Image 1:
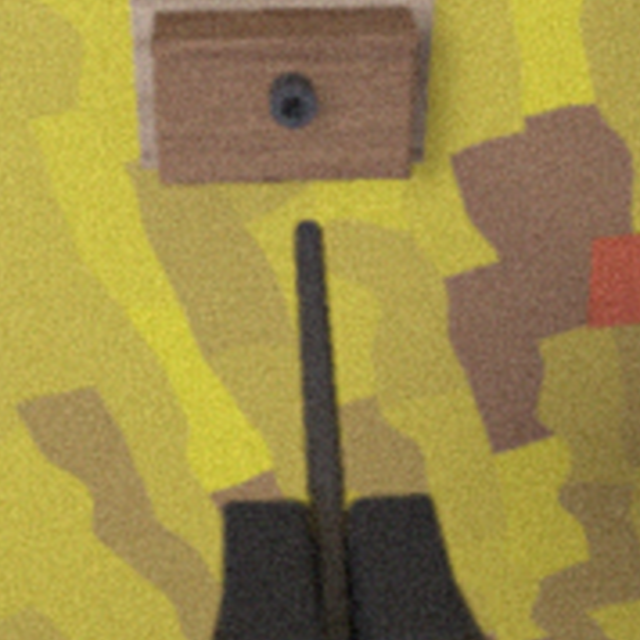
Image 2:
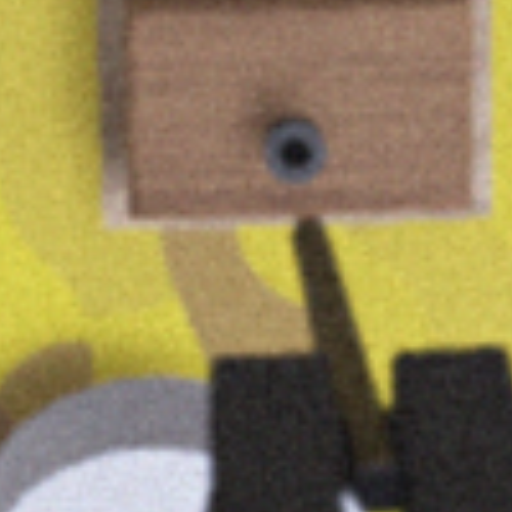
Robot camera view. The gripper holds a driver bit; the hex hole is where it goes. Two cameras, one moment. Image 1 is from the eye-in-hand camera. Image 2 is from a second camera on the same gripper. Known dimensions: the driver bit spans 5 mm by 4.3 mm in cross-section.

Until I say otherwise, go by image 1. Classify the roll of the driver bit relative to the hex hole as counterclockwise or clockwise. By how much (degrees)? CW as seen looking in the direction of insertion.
Hard to tell from this view: probably between 29.0° clockwise and 6.0° counterclockwise. I'd look again from closer, or from another side.
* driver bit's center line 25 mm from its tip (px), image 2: (323, 289)
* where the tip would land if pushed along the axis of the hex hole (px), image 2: (295, 161)

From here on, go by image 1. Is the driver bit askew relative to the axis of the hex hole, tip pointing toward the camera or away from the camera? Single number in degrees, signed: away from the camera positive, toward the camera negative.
-0.2
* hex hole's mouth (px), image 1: (293, 108)
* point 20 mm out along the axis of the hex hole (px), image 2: (301, 185)
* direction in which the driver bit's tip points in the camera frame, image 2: [-0.04, -0.02, 1.00]
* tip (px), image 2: (308, 232)
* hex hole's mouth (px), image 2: (295, 154)
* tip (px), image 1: (307, 228)
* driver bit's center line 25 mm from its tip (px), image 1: (314, 329)

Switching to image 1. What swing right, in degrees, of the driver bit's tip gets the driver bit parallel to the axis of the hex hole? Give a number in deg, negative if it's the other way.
-1.1
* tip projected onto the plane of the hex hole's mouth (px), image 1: (294, 103)
